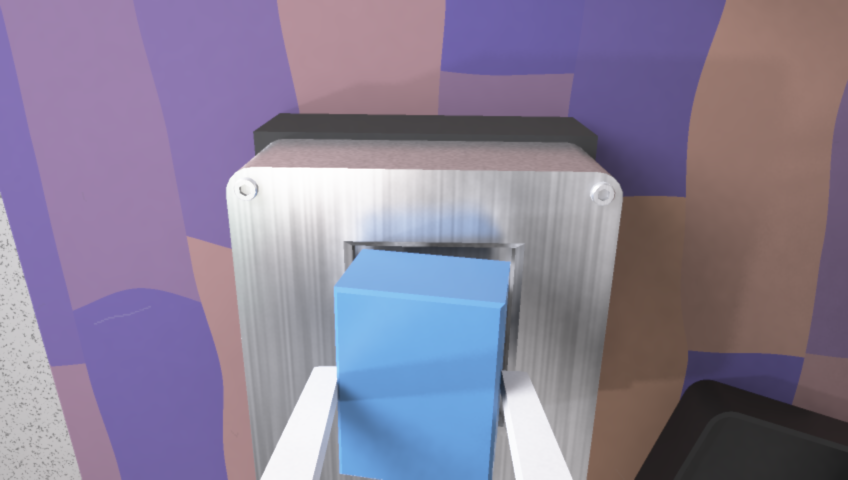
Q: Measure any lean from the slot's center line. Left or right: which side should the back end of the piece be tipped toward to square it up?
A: Right
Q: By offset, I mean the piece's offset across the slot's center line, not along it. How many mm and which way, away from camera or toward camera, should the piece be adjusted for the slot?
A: 3.7 mm away from the camera.
